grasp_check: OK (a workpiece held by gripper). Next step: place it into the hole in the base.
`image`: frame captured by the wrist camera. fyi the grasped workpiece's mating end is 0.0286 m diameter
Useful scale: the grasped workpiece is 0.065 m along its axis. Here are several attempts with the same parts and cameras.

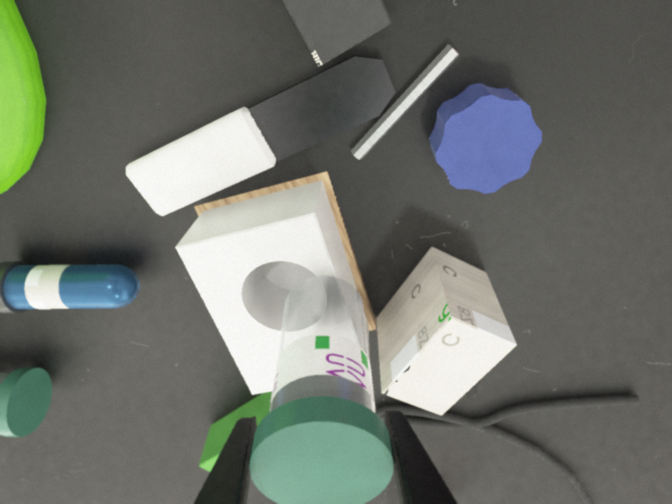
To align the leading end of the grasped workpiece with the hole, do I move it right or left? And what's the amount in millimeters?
Left, 15.2 mm
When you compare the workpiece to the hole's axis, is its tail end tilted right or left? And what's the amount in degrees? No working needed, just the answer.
Right, 4°
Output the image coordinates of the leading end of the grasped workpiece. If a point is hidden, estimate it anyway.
(324, 307)

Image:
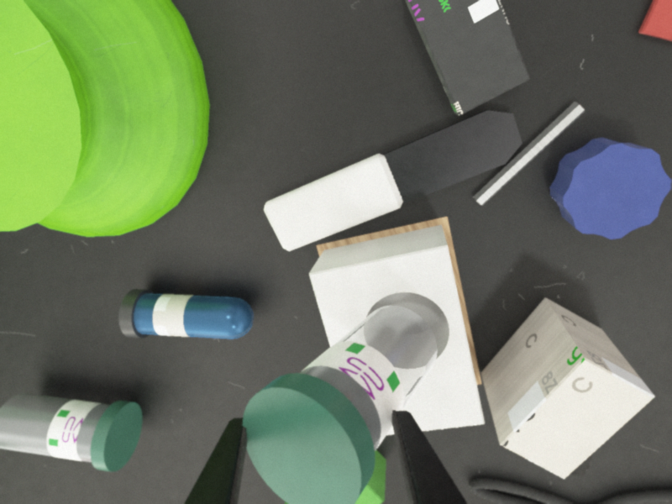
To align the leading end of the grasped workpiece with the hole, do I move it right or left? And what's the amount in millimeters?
Right, 2.2 mm
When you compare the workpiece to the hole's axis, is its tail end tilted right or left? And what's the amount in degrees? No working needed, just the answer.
Left, 21°
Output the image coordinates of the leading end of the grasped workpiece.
(399, 341)

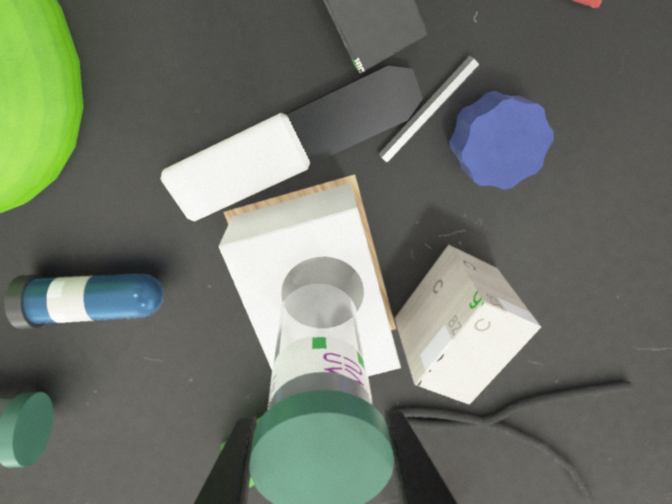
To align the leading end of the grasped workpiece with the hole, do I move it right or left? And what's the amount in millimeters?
Right, 2.2 mm
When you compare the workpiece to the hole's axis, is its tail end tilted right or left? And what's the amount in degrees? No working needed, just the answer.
0°
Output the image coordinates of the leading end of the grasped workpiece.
(317, 316)

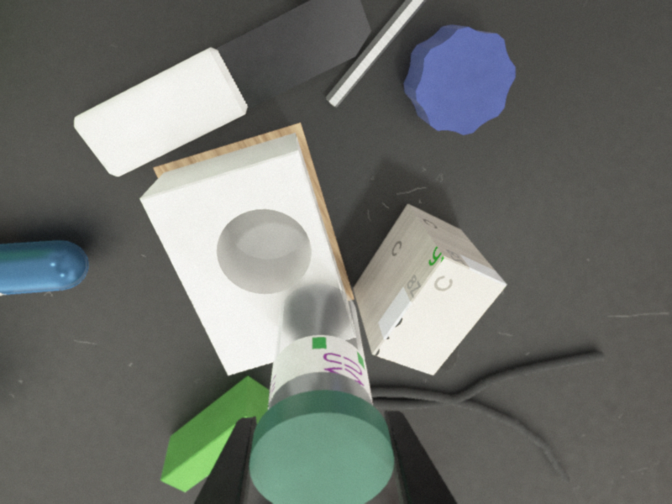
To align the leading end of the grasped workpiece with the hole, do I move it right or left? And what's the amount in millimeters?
Left, 17.9 mm
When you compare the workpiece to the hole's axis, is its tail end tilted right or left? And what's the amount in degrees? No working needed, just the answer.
Left, 3°
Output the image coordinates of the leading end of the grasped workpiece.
(317, 316)
